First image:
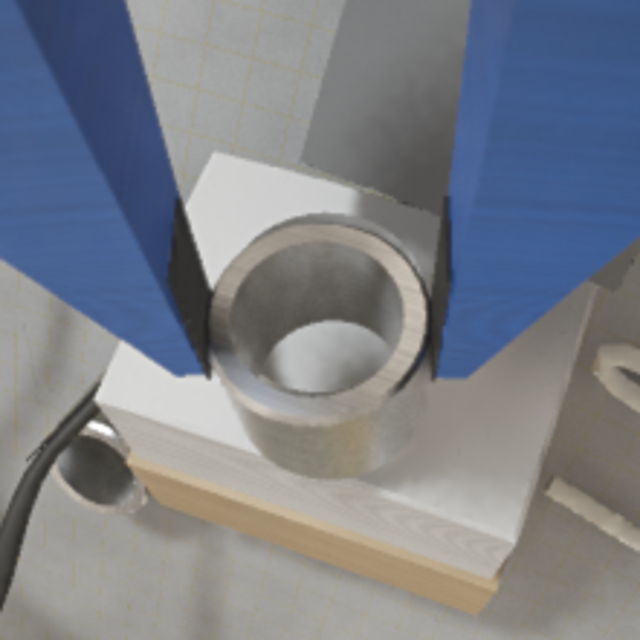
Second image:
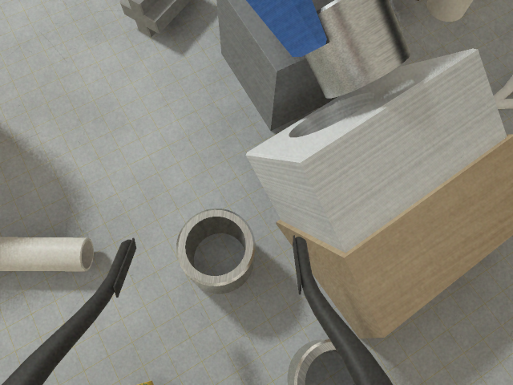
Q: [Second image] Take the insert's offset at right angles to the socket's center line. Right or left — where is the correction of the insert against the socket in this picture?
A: Left
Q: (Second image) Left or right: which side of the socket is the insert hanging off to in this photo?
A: right
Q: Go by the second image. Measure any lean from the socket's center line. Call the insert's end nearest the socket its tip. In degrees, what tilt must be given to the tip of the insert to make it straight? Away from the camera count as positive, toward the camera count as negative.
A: -1.7°
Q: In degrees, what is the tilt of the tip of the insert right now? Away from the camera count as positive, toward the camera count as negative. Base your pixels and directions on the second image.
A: +1.7°
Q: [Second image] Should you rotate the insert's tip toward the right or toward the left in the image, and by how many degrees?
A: Toward the left, 1.5°
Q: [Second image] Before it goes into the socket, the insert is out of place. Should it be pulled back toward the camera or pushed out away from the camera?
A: Pushed out
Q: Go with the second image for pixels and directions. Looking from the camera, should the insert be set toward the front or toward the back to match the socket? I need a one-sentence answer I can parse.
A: It should be set toward the back.
